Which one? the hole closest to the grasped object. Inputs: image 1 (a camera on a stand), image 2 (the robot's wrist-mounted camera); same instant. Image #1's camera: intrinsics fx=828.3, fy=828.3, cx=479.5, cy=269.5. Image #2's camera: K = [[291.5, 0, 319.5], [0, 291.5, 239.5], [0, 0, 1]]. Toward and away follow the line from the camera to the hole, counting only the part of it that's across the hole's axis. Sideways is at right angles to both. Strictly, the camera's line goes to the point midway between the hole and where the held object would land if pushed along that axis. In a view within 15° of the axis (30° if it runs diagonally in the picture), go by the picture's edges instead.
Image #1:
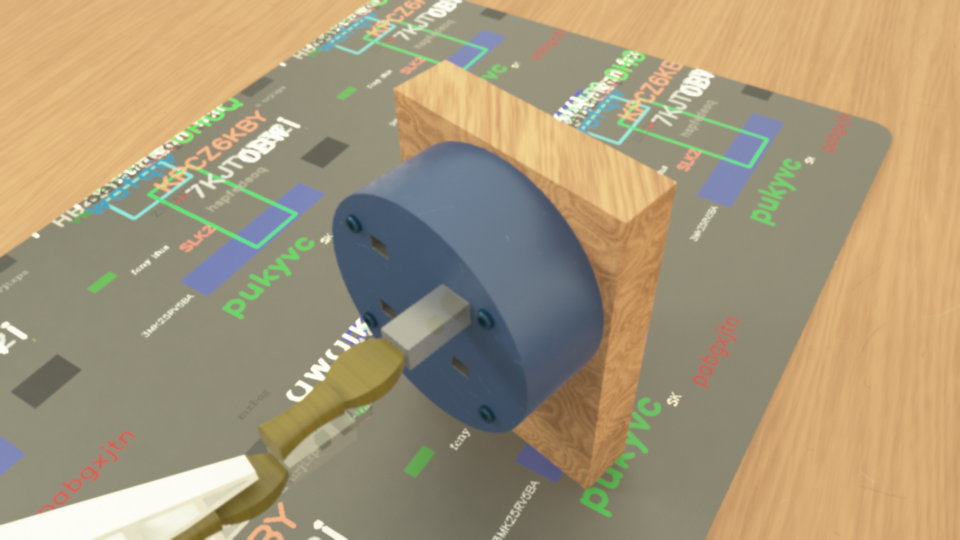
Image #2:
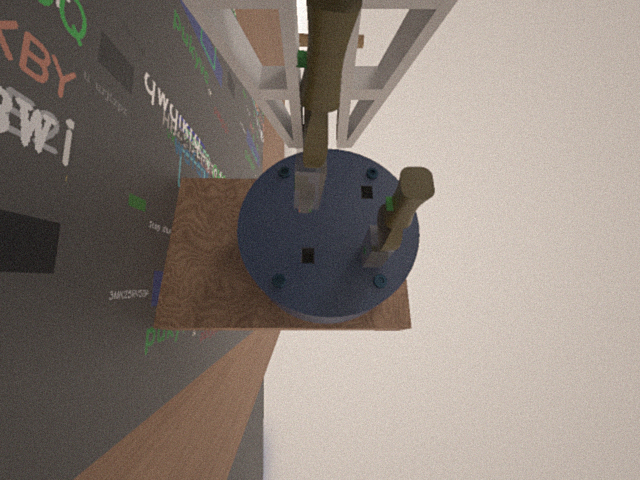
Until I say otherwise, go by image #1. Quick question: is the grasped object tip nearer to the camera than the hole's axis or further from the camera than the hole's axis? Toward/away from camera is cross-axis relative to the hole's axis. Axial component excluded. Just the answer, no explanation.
further
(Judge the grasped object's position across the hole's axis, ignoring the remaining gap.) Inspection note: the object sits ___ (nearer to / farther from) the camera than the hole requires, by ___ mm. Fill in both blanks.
Farther from, 6.3 mm
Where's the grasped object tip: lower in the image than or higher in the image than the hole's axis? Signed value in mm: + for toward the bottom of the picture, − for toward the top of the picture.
-8.9
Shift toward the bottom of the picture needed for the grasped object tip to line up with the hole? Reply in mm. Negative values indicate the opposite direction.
+8.9
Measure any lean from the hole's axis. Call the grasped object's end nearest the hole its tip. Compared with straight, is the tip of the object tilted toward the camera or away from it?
The tip is tilted 4° away from the camera.
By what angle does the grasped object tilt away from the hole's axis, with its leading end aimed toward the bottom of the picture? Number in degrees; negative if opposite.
+2
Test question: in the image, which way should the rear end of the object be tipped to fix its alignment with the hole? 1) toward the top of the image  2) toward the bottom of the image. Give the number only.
2
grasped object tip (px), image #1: (365, 403)
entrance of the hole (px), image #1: (460, 366)
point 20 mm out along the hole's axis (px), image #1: (411, 406)
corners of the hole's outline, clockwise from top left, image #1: (451, 354), (468, 367), (468, 378), (452, 365)
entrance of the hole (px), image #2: (307, 255)
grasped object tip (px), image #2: (304, 205)
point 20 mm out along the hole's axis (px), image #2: (307, 240)
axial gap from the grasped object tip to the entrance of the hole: 28.4 mm
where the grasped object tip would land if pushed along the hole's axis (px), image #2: (306, 233)
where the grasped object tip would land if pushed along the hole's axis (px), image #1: (435, 349)
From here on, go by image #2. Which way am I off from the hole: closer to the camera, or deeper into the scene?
Deeper into the scene.
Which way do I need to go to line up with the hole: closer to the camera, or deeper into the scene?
Closer to the camera.
